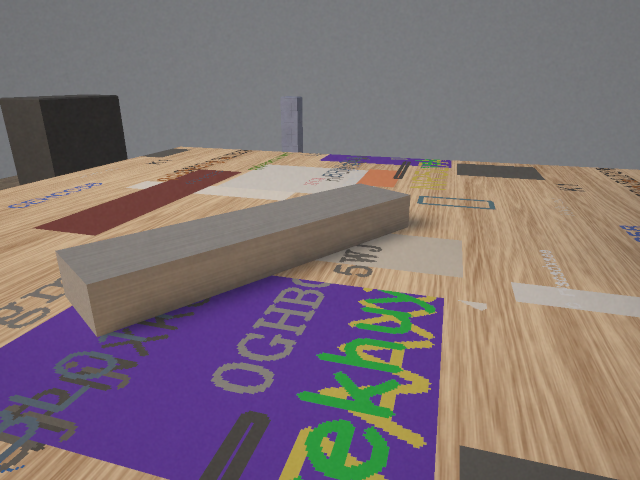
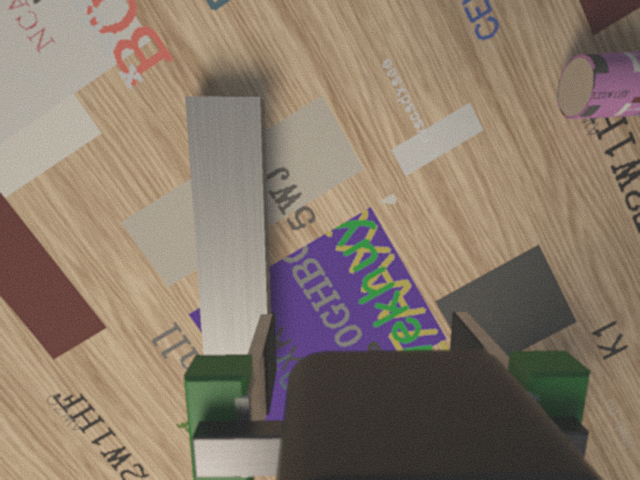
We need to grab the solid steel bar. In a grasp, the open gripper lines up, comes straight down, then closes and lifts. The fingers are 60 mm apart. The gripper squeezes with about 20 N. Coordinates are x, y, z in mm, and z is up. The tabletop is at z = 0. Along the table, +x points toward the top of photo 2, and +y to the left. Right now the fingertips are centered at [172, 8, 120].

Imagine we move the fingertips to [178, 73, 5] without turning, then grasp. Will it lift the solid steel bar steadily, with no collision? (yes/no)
yes

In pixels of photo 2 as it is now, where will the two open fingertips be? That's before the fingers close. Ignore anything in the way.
[190, 246] and [287, 245]

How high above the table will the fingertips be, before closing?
5 mm

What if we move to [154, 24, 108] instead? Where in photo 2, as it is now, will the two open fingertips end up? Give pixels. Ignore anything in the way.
[239, 372] and [395, 370]

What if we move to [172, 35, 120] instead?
[199, 343] and [374, 341]

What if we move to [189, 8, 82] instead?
[283, 263] and [424, 262]

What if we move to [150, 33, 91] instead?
[226, 359] and [366, 357]

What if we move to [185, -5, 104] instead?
[316, 291] and [474, 290]

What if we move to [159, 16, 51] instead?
[275, 302] and [391, 301]

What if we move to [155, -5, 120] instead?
[315, 387] and [484, 385]

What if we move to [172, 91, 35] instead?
[141, 270] and [250, 269]
